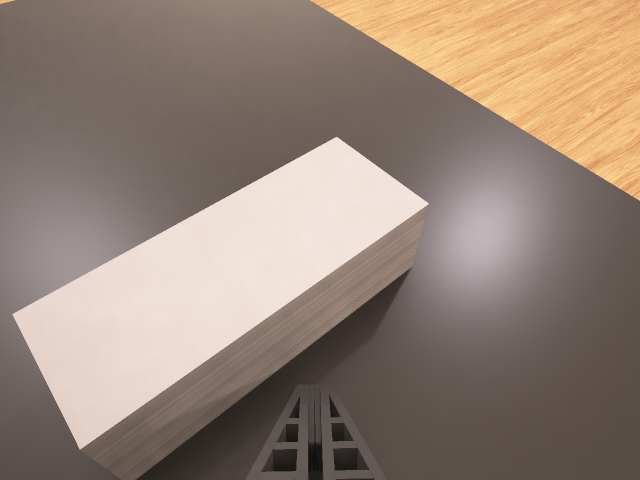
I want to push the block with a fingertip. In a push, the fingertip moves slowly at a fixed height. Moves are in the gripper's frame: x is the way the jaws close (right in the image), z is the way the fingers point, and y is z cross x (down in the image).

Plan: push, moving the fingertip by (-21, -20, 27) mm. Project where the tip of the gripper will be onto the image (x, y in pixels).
(262, 314)

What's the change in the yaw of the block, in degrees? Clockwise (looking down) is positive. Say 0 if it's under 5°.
0

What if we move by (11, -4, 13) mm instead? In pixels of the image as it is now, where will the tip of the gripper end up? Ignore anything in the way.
(344, 367)
